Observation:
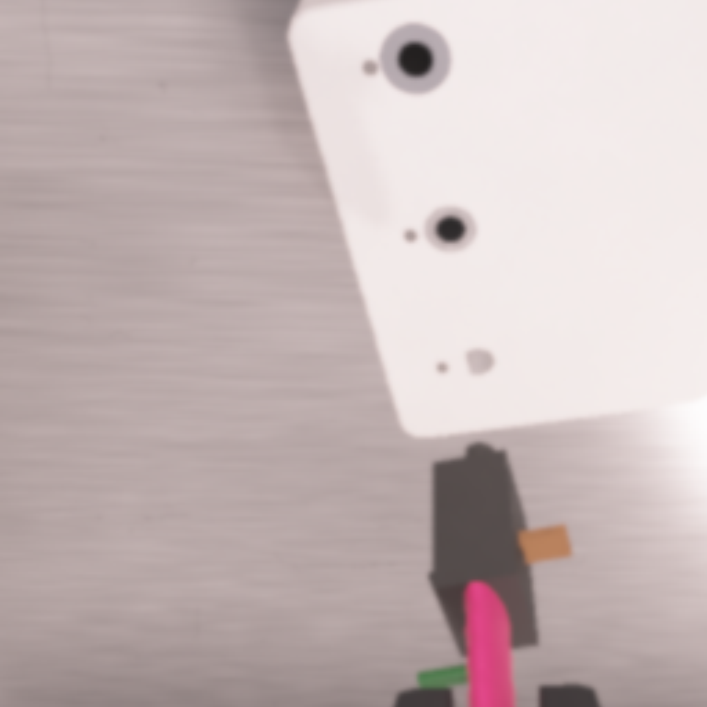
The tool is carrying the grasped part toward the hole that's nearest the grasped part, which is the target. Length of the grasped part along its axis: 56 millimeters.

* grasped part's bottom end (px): (478, 454)
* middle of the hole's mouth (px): (477, 362)
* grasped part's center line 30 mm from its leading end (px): (489, 653)
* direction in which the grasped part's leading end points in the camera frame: [-0.03, -0.63, 0.77]
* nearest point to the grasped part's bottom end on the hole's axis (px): (480, 471)
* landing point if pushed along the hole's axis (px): (476, 345)

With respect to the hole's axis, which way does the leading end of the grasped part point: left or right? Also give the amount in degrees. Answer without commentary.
left, 1°

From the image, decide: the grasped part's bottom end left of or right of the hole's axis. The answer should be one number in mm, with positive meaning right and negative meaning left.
-0.2

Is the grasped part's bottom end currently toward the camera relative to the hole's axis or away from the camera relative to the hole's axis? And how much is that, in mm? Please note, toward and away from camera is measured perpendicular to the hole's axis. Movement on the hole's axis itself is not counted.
toward, 3.3 mm

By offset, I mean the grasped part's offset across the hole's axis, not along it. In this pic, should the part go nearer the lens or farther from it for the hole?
Farther
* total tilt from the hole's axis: 1°
